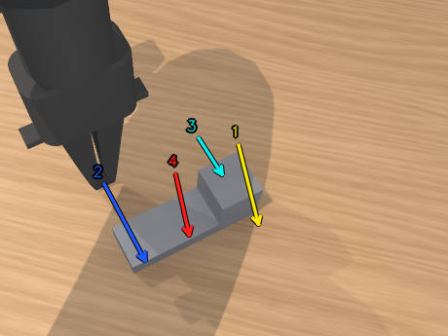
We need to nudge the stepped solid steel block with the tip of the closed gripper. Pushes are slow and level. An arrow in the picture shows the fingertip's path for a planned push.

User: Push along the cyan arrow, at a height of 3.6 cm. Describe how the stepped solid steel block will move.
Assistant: It slides, and turns clockwise by about 10° (seen from above).
